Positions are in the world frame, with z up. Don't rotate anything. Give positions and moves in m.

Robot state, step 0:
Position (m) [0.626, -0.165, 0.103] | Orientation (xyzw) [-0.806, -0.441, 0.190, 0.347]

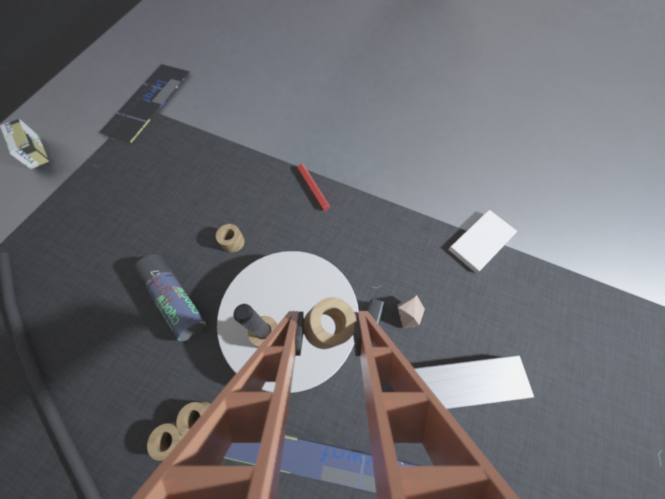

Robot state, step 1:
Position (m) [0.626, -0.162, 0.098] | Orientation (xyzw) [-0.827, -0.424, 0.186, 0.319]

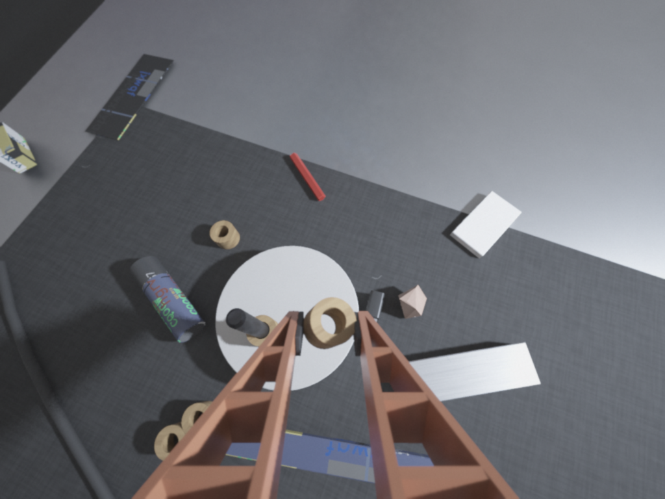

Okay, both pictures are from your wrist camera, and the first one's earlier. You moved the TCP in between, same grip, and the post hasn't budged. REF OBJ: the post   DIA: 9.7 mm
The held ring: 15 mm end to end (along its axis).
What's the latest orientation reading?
[-0.827, -0.424, 0.186, 0.319]
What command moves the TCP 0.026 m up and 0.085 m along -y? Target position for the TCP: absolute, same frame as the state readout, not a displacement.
[0.626, -0.247, 0.124]
